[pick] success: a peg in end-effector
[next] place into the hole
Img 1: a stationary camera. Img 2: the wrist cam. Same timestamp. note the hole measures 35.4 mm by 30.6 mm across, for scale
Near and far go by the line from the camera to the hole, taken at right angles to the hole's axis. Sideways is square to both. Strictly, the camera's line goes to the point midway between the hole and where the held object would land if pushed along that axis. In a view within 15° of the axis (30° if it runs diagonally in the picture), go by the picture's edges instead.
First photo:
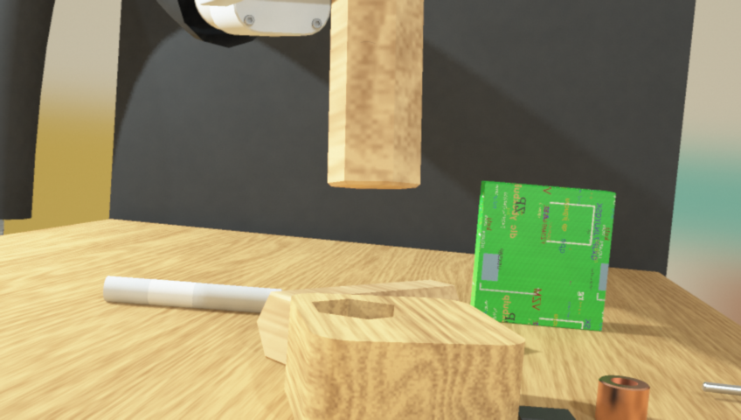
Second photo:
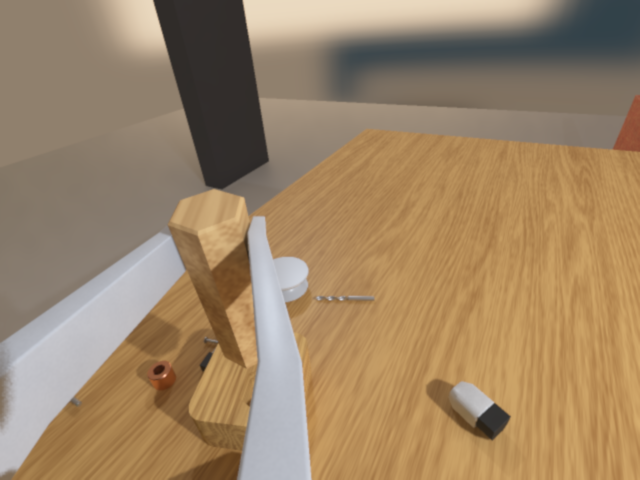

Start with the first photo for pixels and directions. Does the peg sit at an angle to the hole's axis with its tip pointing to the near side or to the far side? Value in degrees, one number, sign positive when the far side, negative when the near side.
-5
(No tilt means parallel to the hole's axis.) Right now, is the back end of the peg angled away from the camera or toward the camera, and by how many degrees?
Away from the camera, 5 degrees
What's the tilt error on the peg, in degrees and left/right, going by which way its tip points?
3° right
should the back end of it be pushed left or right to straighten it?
right
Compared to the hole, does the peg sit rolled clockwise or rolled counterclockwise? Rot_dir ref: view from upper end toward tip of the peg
Counterclockwise
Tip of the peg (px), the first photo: (373, 186)
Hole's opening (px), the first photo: (358, 308)
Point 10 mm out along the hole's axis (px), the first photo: (360, 280)
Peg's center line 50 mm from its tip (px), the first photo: (376, 43)
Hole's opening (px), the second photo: (265, 387)
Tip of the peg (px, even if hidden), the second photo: (250, 344)
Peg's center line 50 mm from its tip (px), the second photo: (232, 289)
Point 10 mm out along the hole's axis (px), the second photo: (262, 378)
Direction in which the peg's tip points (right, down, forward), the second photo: [0.05, 0.76, 0.65]
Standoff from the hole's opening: 4.29 cm
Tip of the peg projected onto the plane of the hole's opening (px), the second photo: (262, 386)
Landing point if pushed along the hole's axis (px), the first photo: (363, 309)
